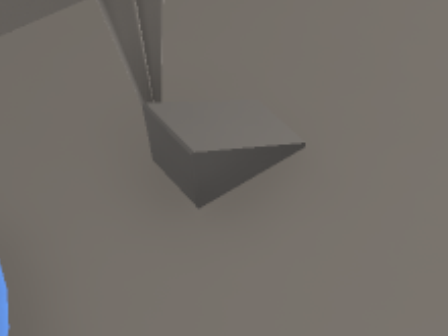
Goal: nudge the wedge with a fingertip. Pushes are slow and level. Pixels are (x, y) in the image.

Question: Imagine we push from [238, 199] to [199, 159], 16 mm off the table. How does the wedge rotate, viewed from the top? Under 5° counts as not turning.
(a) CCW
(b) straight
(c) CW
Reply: c
